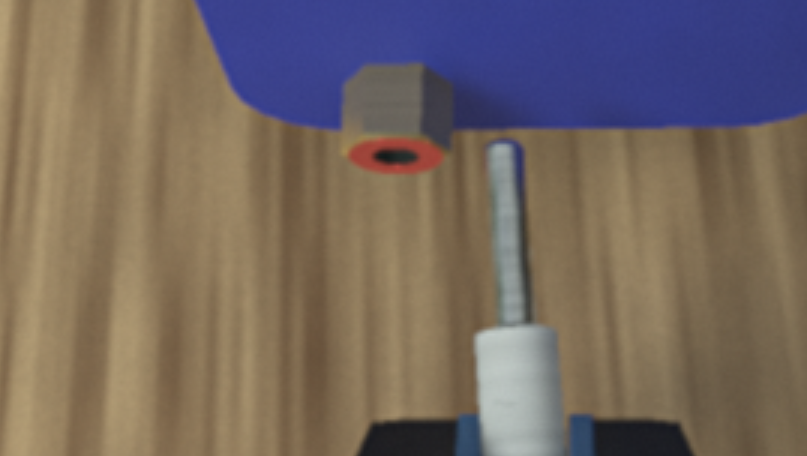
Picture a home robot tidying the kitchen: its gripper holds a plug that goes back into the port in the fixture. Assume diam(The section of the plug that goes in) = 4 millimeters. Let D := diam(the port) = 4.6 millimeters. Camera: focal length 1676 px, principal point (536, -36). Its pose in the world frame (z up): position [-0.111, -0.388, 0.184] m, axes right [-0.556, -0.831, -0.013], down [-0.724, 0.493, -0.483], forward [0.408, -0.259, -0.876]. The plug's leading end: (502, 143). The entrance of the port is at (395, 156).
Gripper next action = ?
Tilt the plug's back end 4° left and 6° to the near side, pivoting on its leading end. Shift the plug 10.2 mm left and 4.4 mm to the far side. Then guide it straight in.

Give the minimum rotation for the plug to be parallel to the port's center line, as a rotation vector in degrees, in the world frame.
[3, 5, -4]

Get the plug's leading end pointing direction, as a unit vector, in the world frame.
[0.86, -0.49, 0.11]

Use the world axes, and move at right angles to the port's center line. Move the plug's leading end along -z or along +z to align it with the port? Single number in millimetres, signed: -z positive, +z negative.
3.7

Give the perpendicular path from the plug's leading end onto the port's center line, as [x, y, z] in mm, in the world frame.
[5.8, 8.8, -3.7]
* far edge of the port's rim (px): (396, 165)
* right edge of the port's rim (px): (419, 156)
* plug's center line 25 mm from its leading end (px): (521, 412)
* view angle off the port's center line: 68°
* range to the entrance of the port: 16.5 cm
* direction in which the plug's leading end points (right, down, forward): [-0.08, -0.92, 0.39]
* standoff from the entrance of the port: 0.3 mm
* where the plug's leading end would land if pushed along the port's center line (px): (502, 140)
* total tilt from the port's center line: 7°
